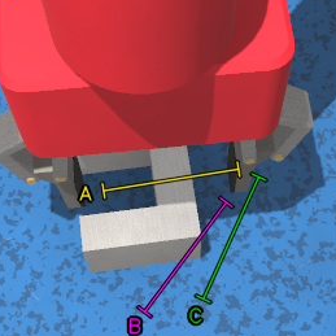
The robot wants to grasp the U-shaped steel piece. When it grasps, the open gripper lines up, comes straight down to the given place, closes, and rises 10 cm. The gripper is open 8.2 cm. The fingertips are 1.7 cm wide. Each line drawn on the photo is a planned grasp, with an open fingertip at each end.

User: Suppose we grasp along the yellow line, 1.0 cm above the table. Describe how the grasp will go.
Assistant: It's held firmly, and lifts cleanly.
